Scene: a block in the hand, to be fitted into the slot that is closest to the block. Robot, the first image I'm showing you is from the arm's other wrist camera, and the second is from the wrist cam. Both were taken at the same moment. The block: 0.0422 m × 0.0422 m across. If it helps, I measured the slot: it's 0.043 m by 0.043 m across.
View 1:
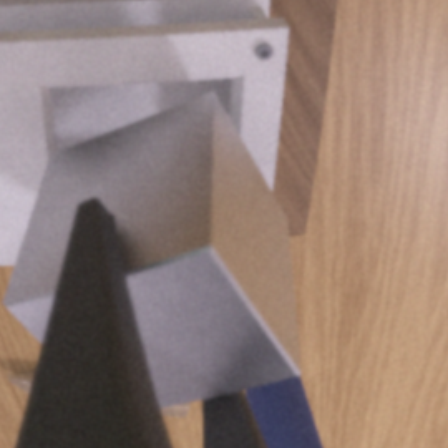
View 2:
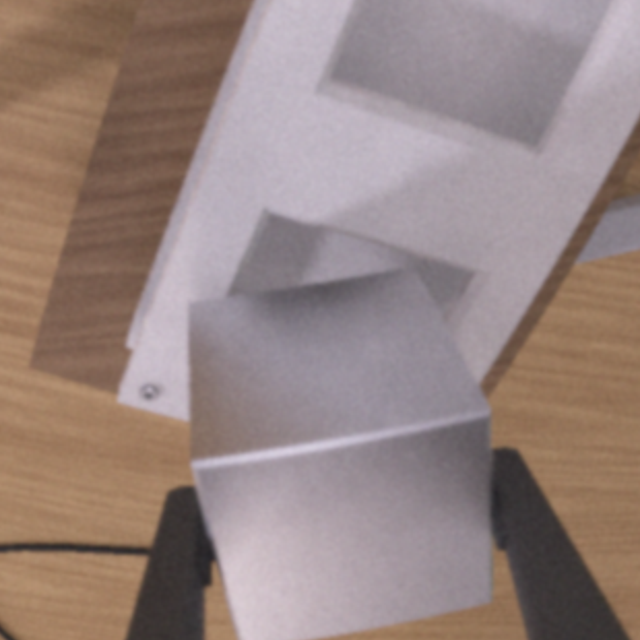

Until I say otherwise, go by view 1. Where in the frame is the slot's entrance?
(144, 160)
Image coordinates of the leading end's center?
(172, 187)
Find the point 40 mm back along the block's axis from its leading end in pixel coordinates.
(159, 315)
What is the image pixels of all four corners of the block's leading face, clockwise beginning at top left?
(55, 152), (212, 92), (284, 215), (138, 263)
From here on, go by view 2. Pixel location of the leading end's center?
(314, 377)
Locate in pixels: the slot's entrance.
(334, 334)
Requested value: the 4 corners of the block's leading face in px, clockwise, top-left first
(191, 303), (409, 268), (422, 438), (227, 472)
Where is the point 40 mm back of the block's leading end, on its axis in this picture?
(348, 512)
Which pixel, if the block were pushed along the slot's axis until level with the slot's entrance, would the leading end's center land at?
(311, 352)
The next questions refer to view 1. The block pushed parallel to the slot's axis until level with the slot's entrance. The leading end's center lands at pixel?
(168, 167)
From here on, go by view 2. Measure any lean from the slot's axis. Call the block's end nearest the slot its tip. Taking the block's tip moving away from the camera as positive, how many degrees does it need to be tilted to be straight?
-8°
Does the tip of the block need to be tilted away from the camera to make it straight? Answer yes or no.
no
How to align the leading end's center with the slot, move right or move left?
Right
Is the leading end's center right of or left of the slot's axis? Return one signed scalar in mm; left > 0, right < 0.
5.0
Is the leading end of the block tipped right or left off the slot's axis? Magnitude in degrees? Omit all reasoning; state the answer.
Left, 5°
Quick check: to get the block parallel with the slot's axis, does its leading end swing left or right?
Right
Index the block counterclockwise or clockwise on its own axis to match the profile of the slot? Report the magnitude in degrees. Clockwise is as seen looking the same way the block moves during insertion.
Clockwise, 28°
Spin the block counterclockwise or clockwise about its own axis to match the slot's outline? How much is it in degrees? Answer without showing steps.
Clockwise, 28°
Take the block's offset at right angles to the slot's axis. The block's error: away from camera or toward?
Away from the camera.
